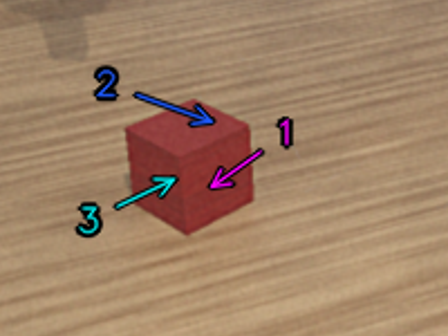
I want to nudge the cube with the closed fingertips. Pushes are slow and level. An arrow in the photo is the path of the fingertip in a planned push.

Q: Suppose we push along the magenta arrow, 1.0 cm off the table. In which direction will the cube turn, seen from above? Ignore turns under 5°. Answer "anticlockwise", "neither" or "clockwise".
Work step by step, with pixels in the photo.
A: The push goes from (260, 152) to (212, 186).
In the photo, it goes mostly left.
The center of mass is at (190, 164). Projected to the push's height, it's at (192, 184).
The push's line passes below the center of mass.
Pushing left, below the center of mass, turns it clockwise.
Answer: clockwise
